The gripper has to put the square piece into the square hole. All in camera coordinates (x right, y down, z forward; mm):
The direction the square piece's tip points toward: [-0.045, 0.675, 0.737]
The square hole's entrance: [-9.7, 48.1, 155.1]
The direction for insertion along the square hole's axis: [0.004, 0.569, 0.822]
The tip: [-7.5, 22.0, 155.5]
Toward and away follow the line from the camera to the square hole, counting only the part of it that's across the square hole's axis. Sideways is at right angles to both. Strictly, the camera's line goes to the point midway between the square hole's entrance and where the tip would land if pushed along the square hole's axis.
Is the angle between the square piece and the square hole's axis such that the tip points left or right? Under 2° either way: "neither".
Left

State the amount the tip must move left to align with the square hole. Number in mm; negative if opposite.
5.5

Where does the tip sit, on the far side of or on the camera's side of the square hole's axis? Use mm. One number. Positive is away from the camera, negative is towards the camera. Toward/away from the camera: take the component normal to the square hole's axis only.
21.1

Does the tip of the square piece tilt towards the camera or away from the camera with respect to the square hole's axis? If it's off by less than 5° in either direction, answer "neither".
Towards
